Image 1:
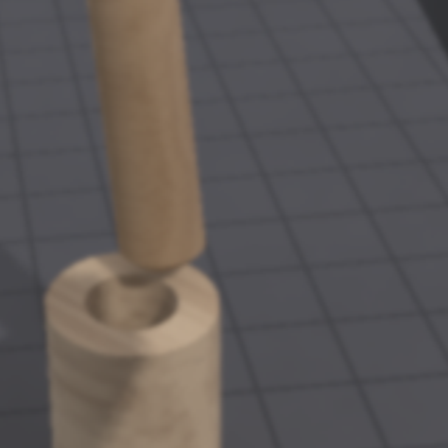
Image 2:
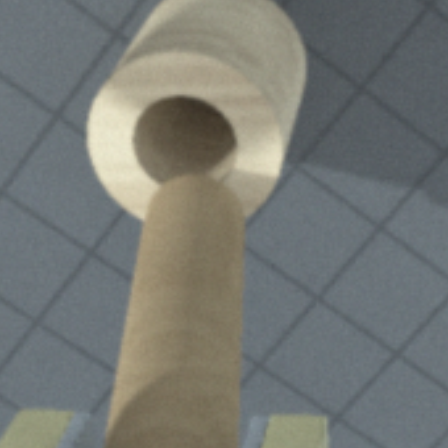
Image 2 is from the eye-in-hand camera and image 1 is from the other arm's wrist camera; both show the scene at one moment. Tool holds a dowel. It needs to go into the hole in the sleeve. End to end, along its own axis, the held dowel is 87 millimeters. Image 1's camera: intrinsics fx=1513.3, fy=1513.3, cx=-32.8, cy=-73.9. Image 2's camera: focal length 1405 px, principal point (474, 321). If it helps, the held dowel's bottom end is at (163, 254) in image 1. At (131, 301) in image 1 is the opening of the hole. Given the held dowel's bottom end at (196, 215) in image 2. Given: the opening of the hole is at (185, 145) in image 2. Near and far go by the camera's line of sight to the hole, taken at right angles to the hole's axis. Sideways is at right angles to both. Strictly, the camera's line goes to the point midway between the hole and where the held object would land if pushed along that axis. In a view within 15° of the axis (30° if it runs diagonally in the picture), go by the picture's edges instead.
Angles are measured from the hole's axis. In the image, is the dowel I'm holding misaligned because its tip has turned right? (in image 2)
No
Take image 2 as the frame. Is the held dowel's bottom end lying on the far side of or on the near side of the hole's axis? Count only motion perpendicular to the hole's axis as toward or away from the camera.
Far side
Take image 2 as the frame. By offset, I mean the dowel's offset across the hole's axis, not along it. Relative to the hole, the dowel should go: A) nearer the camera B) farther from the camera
A
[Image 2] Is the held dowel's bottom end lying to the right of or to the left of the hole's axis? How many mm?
4.9 mm right
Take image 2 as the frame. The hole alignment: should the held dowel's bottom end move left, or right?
Left
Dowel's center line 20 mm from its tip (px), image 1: (148, 134)
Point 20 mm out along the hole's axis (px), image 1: (127, 185)
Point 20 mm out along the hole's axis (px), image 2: (156, 206)
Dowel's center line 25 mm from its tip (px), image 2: (186, 302)
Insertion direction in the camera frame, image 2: [-0.01, -0.48, 0.88]
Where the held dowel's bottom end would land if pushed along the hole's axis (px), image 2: (200, 204)
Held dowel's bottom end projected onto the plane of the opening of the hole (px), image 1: (163, 273)
